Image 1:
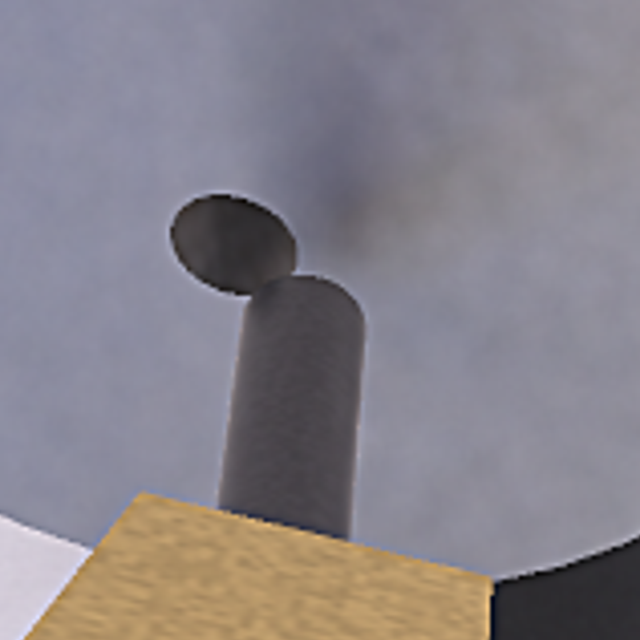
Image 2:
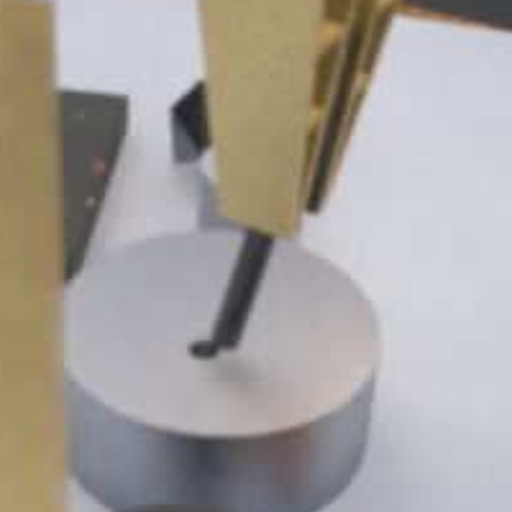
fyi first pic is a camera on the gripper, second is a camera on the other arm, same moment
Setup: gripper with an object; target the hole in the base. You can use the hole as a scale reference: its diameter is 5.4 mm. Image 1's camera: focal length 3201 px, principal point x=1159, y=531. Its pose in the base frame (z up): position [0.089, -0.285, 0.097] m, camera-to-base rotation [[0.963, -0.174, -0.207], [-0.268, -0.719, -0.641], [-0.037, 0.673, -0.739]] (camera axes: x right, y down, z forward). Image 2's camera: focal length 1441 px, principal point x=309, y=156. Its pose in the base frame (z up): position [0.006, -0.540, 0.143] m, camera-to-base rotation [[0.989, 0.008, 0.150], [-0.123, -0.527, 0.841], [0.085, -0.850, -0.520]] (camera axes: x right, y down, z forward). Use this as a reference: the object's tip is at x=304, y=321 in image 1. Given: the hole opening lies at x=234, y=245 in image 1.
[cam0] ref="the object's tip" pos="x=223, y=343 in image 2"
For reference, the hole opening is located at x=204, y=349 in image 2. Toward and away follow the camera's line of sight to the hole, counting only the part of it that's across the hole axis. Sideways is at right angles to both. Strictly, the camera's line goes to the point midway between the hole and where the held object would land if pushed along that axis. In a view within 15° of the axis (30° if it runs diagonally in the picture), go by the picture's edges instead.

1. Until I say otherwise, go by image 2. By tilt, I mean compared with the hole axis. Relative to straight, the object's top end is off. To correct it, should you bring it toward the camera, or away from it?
toward
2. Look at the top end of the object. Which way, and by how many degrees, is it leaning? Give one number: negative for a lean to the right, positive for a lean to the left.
-13°
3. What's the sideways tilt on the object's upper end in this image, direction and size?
Right, 13°
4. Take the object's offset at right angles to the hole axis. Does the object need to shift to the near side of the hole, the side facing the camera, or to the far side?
far
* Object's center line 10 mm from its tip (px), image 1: x=291, y=446
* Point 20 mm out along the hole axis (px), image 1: x=102, y=566
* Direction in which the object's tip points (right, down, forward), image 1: [-0.17, -0.55, 0.82]
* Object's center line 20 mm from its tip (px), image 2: x=259, y=241
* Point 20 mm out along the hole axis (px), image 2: x=210, y=252
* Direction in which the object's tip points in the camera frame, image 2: [-0.30, 0.87, 0.39]
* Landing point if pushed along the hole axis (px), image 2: x=222, y=358
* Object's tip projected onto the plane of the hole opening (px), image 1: x=322, y=275
